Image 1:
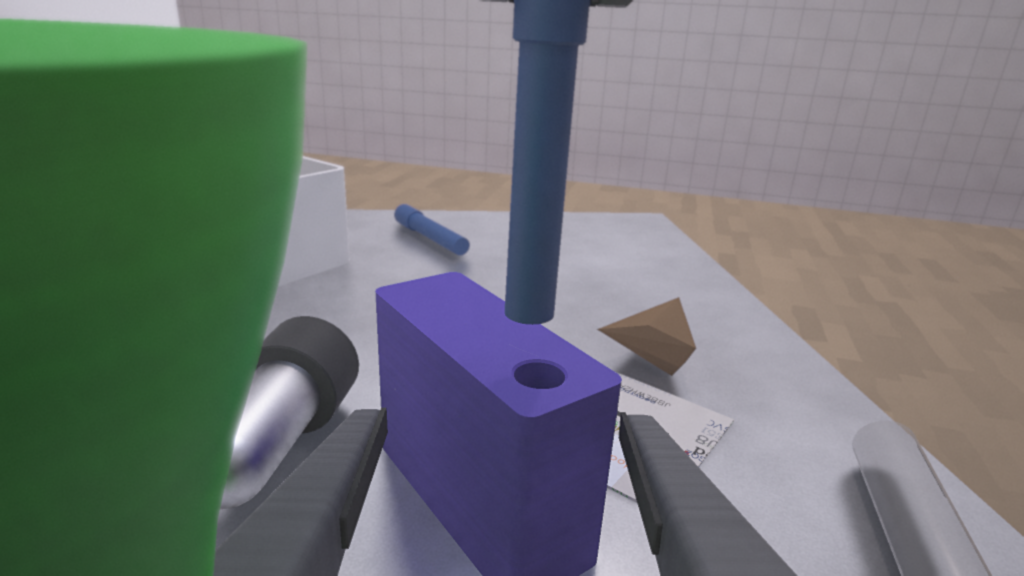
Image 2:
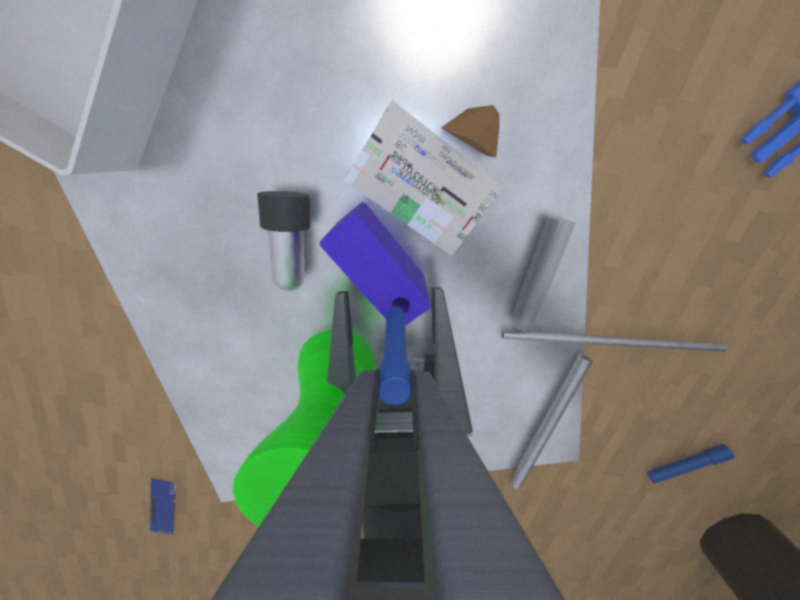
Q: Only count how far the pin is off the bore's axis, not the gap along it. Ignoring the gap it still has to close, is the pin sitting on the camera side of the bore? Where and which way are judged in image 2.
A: Yes

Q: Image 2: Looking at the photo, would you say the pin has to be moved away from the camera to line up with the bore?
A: Yes

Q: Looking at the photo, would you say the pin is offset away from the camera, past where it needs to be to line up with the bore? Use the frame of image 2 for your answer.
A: No

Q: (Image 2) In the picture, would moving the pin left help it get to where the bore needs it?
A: No
